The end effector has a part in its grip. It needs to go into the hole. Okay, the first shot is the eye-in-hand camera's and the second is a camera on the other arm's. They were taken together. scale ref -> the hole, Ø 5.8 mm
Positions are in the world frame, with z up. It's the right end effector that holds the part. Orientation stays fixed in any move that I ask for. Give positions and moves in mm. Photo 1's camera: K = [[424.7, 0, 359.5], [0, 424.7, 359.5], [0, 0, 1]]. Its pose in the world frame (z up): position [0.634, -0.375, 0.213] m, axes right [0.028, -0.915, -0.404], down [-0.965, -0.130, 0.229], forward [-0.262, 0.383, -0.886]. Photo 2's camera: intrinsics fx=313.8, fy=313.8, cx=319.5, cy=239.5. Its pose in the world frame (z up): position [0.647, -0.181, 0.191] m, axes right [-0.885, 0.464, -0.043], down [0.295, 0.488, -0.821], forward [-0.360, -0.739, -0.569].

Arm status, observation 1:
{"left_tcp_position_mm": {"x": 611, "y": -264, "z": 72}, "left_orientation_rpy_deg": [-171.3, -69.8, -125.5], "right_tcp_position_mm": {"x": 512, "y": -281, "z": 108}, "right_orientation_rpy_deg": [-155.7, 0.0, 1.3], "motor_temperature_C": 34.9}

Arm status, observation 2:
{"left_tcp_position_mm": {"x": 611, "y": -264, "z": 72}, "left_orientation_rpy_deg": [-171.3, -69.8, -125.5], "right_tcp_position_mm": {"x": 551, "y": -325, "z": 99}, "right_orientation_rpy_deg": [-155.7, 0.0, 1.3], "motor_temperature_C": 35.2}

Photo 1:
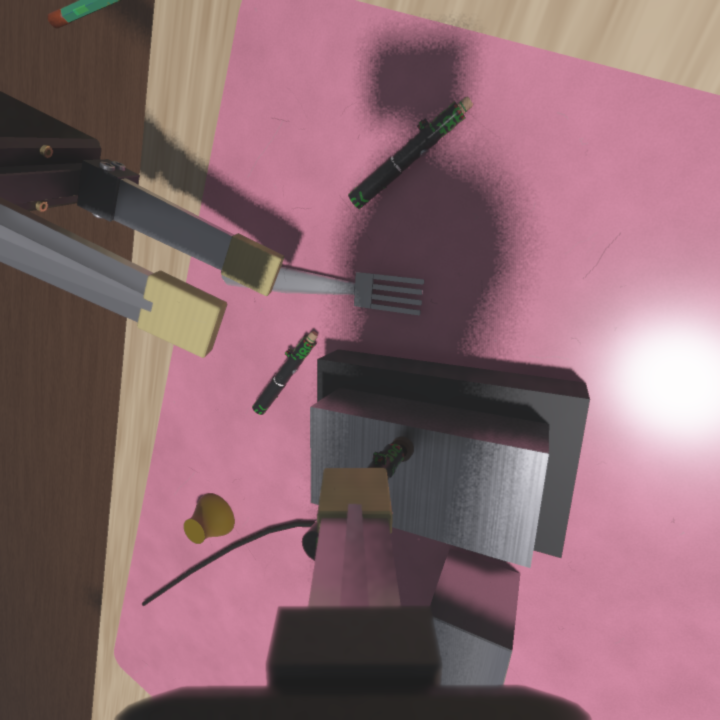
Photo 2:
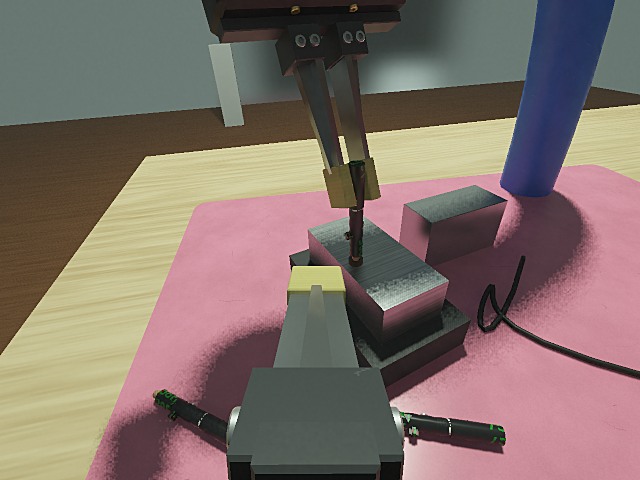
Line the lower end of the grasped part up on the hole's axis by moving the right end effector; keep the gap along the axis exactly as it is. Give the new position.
{"x": 550, "y": -326, "z": 99}
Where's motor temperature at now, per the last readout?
35.2 C
